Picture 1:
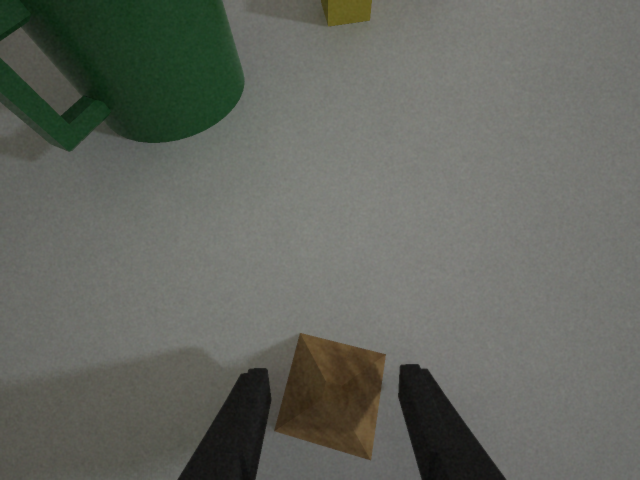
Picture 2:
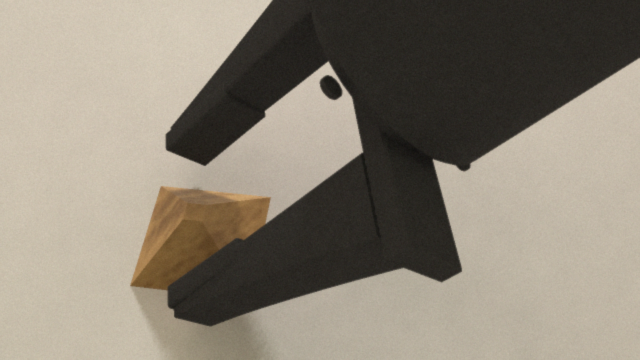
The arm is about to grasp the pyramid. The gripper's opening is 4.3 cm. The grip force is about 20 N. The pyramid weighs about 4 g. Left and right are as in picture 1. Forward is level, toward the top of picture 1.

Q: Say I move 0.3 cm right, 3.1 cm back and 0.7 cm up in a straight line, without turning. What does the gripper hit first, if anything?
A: Nothing
